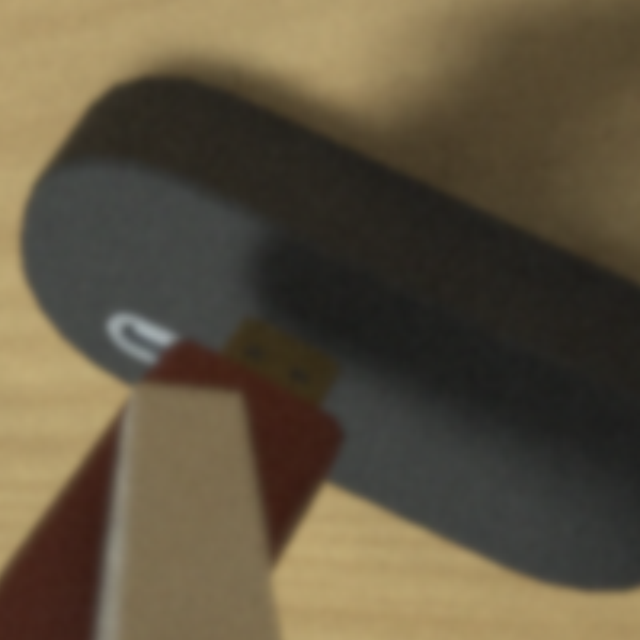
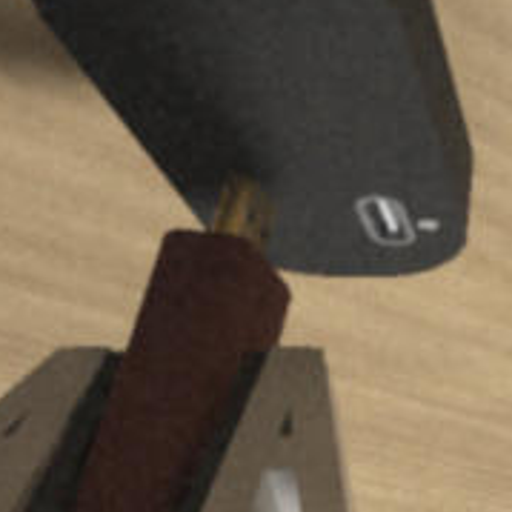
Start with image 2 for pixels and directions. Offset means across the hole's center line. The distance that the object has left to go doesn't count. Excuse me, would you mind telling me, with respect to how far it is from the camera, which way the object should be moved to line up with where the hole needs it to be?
Farther from the camera
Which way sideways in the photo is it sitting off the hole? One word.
left
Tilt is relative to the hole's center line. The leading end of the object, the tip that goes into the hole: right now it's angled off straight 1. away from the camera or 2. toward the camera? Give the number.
2
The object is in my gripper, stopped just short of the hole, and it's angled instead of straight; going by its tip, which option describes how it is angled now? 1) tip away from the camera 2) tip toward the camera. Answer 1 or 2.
2
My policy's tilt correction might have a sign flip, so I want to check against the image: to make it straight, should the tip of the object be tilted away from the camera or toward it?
The tip should be tilted away from the camera.
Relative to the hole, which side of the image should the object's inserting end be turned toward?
Left
